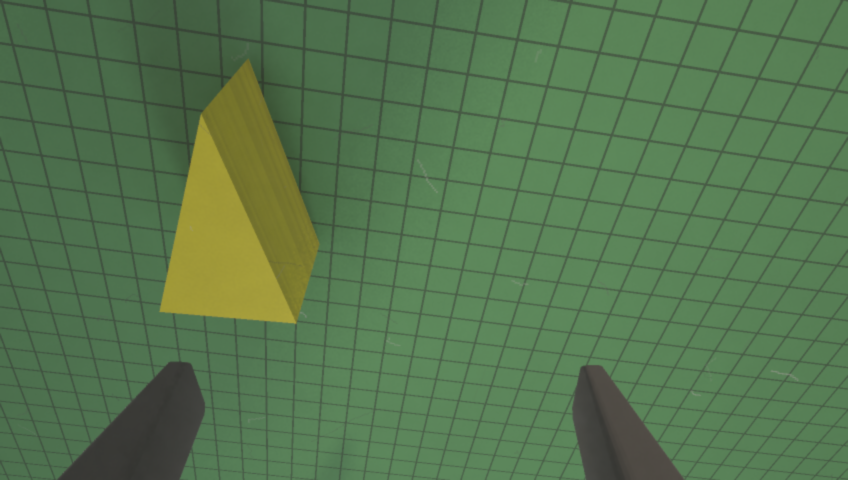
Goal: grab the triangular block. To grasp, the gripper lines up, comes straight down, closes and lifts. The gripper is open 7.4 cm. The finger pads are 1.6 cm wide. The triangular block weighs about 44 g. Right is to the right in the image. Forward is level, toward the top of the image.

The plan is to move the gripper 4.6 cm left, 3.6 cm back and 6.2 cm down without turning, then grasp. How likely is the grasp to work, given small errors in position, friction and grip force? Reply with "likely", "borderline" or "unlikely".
unlikely

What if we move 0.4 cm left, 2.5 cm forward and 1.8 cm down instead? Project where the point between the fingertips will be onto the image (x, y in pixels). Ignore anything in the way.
(370, 227)

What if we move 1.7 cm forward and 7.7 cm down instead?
(403, 139)

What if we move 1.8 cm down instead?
(392, 321)
